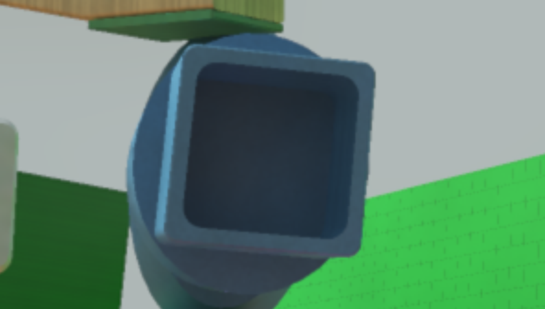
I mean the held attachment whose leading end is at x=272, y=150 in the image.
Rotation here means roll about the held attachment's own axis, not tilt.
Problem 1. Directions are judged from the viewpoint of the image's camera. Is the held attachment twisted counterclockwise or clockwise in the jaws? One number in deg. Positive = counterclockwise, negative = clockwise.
-4.9

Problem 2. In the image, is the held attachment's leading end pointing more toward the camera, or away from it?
Toward

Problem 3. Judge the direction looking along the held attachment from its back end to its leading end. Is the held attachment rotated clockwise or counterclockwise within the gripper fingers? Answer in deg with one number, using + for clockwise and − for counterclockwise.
-4.9
